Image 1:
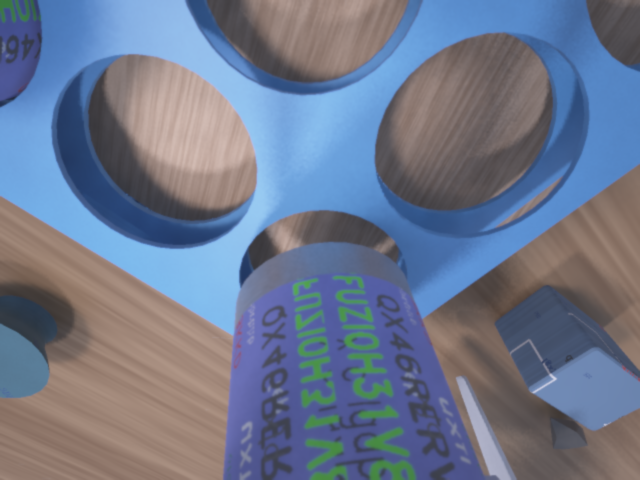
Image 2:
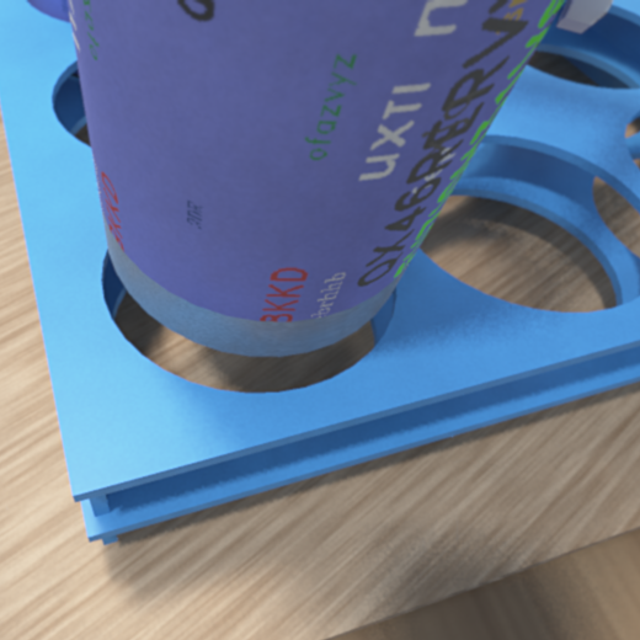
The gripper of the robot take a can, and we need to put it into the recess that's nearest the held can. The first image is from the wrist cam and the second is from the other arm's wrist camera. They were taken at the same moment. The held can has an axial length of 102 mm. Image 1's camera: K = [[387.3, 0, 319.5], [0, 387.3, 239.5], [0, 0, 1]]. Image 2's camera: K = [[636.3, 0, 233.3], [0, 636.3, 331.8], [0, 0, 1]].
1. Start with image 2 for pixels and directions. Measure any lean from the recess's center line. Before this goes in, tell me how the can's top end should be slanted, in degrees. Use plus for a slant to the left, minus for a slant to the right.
+3°
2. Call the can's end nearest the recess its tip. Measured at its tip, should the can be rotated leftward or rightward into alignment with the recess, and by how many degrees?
Rightward, 3°
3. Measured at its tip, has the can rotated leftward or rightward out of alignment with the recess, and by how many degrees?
Leftward, 3°
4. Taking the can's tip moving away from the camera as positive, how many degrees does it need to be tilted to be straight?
-11°
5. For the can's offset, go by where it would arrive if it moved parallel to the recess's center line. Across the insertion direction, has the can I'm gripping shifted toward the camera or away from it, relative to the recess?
It has shifted away from the camera.
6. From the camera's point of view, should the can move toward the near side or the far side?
Toward the near side.
